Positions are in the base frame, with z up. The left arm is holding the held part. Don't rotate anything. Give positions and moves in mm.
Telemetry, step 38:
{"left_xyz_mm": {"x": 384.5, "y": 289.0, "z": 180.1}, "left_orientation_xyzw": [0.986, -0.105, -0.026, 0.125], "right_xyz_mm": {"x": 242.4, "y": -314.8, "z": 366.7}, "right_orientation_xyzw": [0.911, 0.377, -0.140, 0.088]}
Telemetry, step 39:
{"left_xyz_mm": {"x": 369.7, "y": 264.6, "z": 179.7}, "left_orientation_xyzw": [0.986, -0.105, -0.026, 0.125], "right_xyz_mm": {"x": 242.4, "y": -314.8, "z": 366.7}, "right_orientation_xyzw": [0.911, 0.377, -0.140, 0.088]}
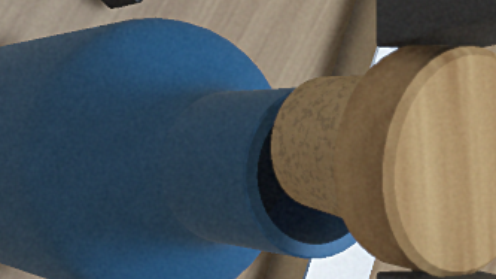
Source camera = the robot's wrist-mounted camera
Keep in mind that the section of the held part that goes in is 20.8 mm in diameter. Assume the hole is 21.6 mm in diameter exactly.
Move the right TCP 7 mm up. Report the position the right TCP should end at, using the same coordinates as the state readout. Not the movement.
{"x": 242.4, "y": -314.8, "z": 373.7}
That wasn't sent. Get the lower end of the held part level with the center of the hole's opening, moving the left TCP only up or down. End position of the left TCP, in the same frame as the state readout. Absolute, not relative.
{"x": 369.7, "y": 264.6, "z": 173.3}
